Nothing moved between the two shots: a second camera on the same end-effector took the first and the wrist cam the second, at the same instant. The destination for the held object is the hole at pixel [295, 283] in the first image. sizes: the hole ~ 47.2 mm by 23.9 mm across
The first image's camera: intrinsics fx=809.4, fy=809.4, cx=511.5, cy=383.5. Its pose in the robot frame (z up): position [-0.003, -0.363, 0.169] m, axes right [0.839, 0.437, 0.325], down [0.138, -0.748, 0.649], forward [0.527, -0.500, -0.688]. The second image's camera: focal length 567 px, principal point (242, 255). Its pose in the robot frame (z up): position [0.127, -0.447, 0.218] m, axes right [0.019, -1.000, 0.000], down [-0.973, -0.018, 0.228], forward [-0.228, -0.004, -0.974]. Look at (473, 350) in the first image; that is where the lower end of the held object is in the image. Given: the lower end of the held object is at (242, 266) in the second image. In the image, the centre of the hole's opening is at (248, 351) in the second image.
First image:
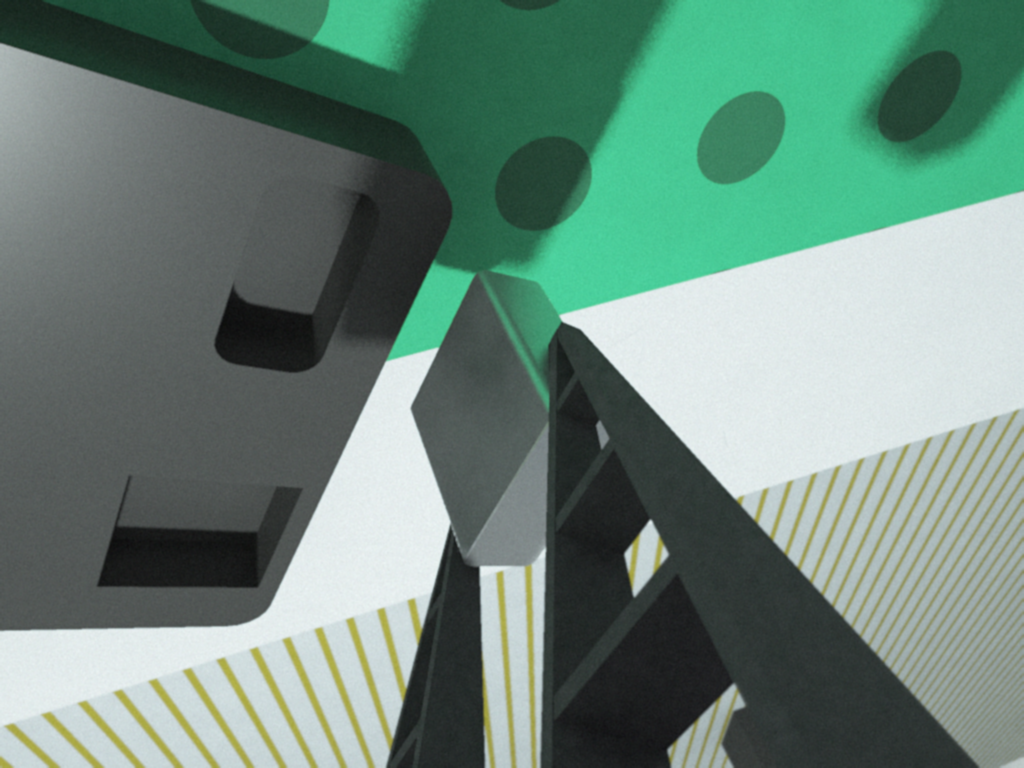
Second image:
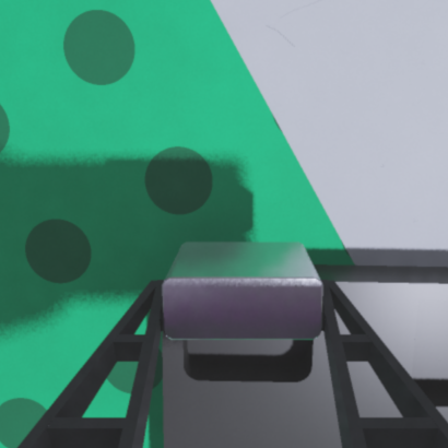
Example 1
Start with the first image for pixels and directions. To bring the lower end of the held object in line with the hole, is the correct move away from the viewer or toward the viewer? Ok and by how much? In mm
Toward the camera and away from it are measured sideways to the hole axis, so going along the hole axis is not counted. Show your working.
The first image: leading end at (473, 350), hole at (295, 283)
The second image: leading end at (242, 266), hole at (248, 351)
Let g be the gap along the axis, d the offset away from the first image's camera, and s the offset to the right in the first image
s ≈ 30.3 mm
In the first image it looks 21.6 mm out along the axis: 0.57 g + 0.81 d - 0.12 s = 21.6
In the second image it looks -26.9 mm out along the axis: 0.39 g - 0.53 d - 0.76 s = -26.9
Solving: g = 16.6 mm, d = 19.5 mm
=> Toward, 19.5 mm
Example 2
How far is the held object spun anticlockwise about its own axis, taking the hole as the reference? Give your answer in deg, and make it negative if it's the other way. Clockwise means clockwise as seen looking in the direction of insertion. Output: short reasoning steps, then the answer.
Across its leading end, its midline runs from (439, 344) to (505, 355)
Matched to the hole, that would run from (440, 343) to (505, 355)
So it's rolled about 1° anticlockwise
=> 1
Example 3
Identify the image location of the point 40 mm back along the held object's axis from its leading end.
(537, 486)
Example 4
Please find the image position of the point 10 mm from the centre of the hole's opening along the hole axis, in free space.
(302, 311)
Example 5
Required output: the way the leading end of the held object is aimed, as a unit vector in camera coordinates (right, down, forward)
[-0.32, -0.65, 0.69]
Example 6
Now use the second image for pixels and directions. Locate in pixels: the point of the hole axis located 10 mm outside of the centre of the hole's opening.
(248, 362)
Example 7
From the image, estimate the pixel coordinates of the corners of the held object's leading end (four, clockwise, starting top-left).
(180, 241), (304, 241), (303, 290), (181, 290)
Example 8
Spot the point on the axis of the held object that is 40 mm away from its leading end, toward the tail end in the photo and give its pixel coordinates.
(242, 305)
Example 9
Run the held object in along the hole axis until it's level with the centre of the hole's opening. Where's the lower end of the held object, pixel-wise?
(242, 254)
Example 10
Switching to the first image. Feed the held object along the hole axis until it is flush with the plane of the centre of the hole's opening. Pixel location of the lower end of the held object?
(452, 305)
